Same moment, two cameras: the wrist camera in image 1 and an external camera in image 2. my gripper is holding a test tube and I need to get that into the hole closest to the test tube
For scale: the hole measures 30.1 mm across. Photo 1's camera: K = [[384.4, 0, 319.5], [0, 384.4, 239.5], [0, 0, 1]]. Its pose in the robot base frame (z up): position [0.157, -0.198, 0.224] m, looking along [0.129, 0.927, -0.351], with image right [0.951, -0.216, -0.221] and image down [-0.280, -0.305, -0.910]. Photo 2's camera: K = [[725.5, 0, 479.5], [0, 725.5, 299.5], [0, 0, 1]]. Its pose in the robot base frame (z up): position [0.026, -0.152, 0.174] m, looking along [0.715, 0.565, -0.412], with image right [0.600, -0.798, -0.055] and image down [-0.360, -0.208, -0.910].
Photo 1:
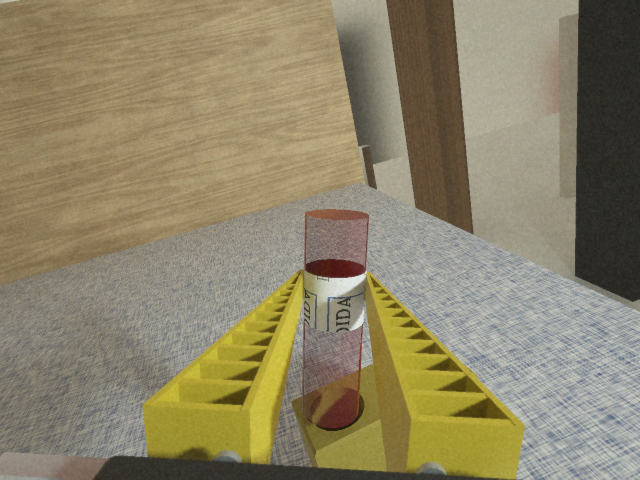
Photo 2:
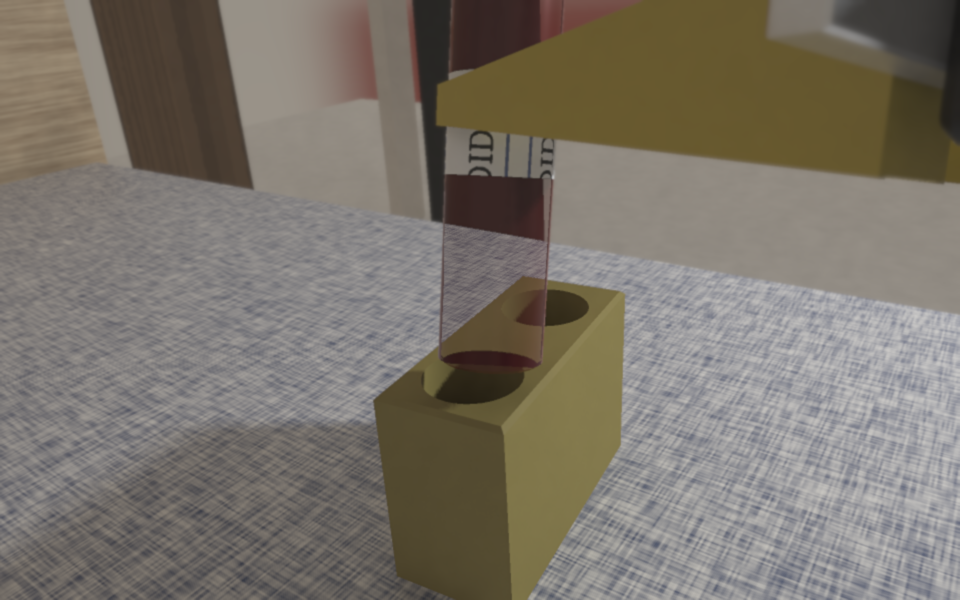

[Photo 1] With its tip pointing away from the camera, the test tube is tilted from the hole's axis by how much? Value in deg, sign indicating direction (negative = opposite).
-5
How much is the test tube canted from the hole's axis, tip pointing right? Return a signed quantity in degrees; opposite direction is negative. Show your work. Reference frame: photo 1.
Tip at [330, 409]
50 mm back along its center line: [333, 317]
If it were straight, that would be at [306, 327]
The difference has a component of 28.3 px right
At about 2.16 px/mm, that's 28.3 / 2.16 = 13.1 mm
Its top leans asin(13.1 / 50) = 15° that way, so its tip points left
Answer: -15
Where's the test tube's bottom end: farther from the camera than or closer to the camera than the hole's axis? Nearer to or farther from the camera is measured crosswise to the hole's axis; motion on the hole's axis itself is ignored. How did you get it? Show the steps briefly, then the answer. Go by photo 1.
Photo 1: tip at [330, 409], hole at [336, 407]
Photo 2: tip at [490, 361], hole at [472, 376]
Let g be the gap along the axis, d the offset away from photo 1's camera, and s the offset to the right in photo 1
s ≈ -3.7 mm
In photo 1 it looks 0.0 mm out along the axis: 0.72 g + 0.69 d + 0.01 s = 0.0
In photo 2 it looks 5.0 mm across the axis (right is positive): -0.74 d + 0.67 s = 5.0
Solving: g = 9.7 mm, d = -10.1 mm
Answer: closer
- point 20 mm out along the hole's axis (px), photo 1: [328, 378]
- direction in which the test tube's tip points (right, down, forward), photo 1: [-0.02, 0.97, 0.23]
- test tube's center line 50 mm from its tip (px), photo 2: [499, 175]
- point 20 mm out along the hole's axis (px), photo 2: [468, 313]
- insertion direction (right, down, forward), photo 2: [0.05, 0.91, 0.41]
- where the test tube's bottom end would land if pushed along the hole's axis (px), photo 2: [491, 392]
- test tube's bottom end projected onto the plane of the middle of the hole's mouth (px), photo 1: [334, 424]
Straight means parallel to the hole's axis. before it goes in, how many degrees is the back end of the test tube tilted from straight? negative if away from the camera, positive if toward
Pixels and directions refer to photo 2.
-15°
